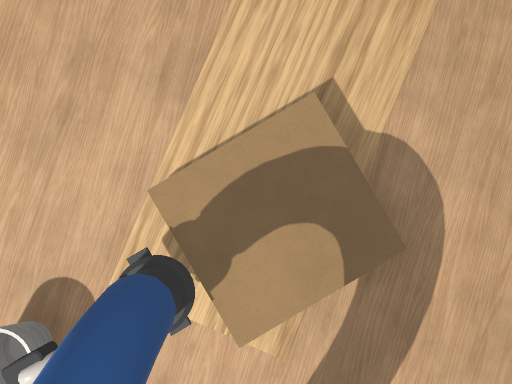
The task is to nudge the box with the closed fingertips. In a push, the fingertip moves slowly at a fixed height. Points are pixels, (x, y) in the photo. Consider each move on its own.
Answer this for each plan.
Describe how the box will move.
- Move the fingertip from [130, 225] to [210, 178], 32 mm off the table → It slides, and turns clockwise by about 15° (seen from above).
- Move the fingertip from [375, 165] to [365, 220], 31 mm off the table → It slides, and turns clockwise by about 15° (seen from above).
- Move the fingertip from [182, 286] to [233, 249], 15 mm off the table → It slides along with almost no turn.
